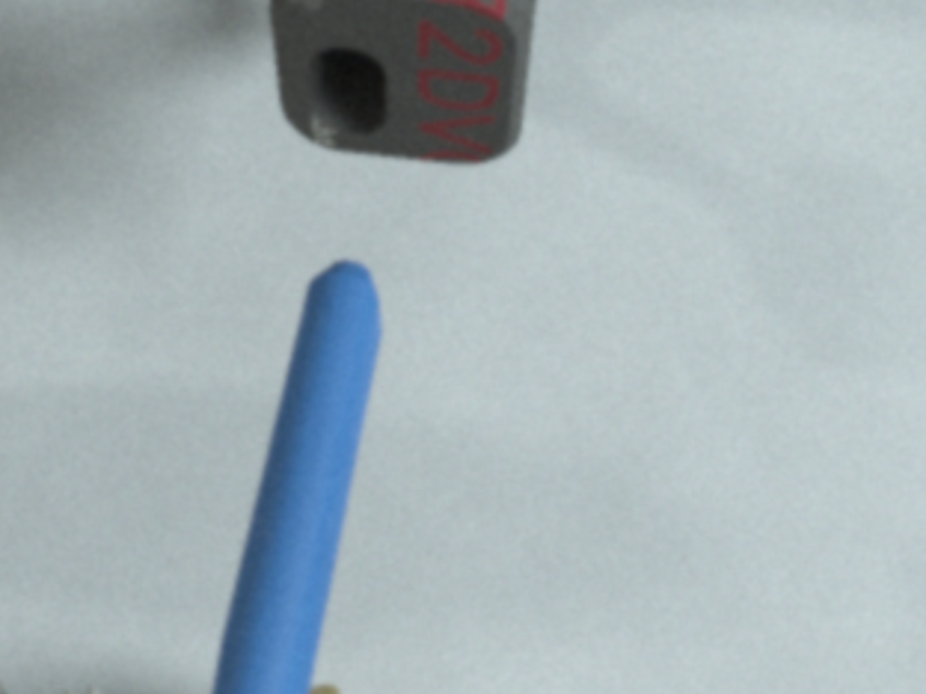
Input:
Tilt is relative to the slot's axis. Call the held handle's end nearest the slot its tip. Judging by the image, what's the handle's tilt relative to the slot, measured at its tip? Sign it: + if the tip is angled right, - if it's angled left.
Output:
2°

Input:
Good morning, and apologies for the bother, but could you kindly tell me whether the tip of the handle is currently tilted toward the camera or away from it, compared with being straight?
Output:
Away

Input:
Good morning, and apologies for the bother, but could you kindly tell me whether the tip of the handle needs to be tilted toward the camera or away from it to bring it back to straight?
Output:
Toward

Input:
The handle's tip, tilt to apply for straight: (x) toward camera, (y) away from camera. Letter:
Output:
x

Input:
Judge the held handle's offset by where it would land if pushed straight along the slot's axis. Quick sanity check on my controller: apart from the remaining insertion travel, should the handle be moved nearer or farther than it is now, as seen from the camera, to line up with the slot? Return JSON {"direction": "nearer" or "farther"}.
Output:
{"direction": "nearer"}

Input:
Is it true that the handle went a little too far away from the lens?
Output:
Yes

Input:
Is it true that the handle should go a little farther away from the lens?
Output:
No

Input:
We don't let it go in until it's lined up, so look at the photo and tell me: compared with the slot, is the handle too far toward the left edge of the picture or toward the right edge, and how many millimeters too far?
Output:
Toward the right edge, 4.8 mm

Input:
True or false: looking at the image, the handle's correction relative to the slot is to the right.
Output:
False

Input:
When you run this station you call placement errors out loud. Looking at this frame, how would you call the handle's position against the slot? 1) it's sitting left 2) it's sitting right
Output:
2
